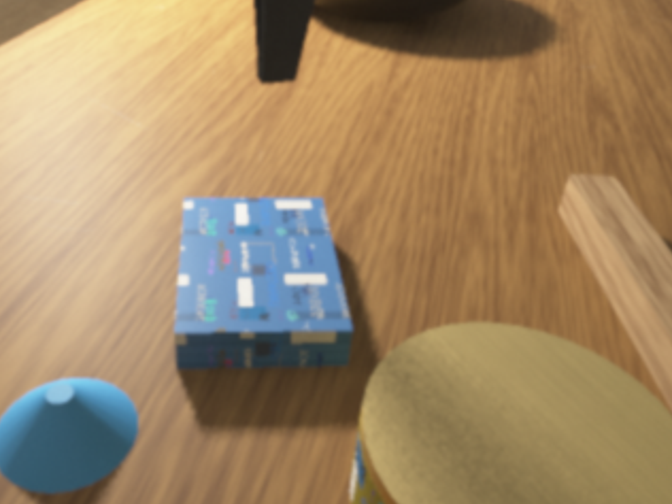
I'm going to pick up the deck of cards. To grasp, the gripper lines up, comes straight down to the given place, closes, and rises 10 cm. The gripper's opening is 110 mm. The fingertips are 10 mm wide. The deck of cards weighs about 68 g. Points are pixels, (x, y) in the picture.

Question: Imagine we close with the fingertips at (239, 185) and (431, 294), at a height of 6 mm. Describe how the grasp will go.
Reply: It slips out as the fingers close.
